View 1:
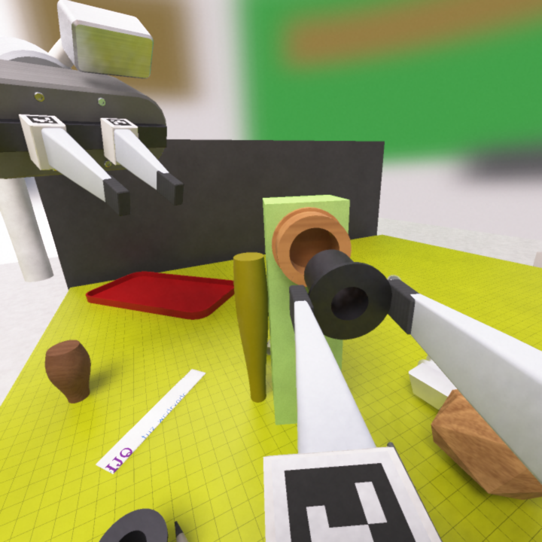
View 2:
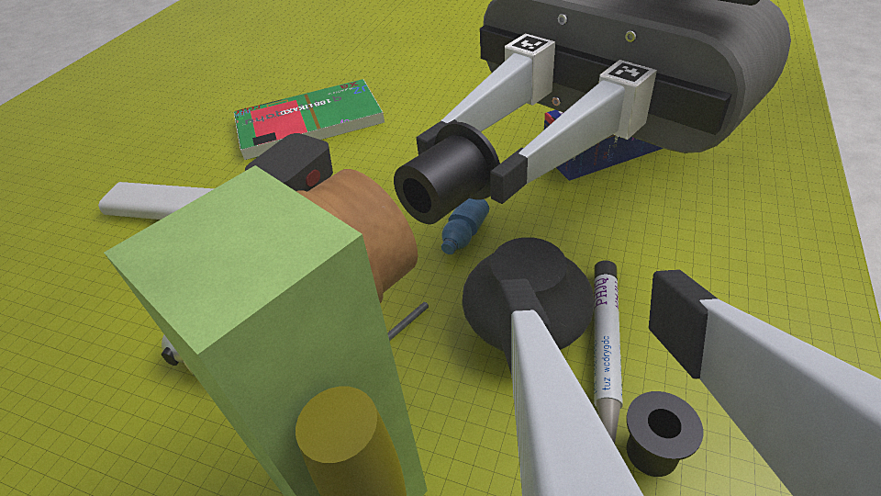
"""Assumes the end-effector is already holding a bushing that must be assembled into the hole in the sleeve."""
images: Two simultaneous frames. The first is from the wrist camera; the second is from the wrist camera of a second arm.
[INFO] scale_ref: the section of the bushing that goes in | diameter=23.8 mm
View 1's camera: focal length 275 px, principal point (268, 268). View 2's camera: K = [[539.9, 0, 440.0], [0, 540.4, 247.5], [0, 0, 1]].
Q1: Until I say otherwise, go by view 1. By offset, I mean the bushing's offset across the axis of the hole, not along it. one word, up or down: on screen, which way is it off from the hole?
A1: down

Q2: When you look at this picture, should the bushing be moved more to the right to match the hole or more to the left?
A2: left

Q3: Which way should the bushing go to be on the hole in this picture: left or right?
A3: left

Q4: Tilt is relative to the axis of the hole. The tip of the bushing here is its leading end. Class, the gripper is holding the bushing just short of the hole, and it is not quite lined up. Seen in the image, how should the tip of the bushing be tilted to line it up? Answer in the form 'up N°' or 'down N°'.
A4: down 3.5°

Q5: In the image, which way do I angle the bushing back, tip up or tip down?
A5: Tip down

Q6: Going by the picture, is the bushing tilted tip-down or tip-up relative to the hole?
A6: tip-up
